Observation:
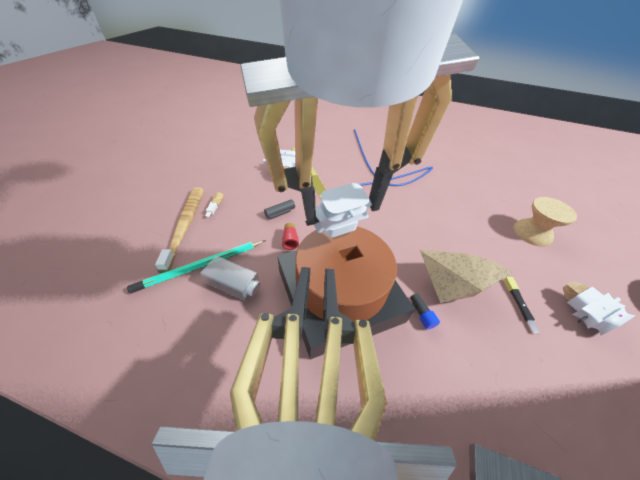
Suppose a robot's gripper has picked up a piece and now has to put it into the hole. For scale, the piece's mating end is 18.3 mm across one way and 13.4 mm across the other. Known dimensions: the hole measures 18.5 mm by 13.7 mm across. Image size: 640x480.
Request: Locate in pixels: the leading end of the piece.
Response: (337,235)
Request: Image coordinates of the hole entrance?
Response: (350,253)
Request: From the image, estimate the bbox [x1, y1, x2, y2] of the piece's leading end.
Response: [330, 230, 343, 239]
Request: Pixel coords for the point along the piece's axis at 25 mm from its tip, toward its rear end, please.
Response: (340,218)
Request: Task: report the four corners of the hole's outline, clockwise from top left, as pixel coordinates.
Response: (338,250), (356,245), (363,256), (344,261)
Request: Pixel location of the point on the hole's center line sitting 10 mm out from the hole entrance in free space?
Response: (352,245)
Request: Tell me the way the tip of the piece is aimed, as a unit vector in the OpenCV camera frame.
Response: [-0.06, 0.54, 0.84]
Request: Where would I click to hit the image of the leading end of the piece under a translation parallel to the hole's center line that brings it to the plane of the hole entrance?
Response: (336,242)
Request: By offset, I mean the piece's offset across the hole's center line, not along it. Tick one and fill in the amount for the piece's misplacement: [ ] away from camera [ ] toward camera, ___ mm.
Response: Away from camera, 9.2 mm
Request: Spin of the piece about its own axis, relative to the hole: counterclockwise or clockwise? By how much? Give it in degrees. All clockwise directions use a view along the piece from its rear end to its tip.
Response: 2° counterclockwise
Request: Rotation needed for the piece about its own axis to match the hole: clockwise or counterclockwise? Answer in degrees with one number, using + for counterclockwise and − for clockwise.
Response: -2
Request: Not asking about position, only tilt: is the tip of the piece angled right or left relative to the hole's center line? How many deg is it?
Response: 2° left
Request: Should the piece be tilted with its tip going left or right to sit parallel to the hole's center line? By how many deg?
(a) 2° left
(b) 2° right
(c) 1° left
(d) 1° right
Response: b
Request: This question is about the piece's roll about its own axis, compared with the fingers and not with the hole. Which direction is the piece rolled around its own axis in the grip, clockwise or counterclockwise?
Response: Counterclockwise
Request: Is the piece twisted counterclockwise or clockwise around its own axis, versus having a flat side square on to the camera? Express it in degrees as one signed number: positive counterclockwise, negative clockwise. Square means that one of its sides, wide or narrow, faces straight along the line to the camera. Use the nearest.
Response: 35
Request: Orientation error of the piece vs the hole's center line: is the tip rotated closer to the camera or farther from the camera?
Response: Farther
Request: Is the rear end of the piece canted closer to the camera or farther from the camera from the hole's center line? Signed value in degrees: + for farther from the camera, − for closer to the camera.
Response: -9
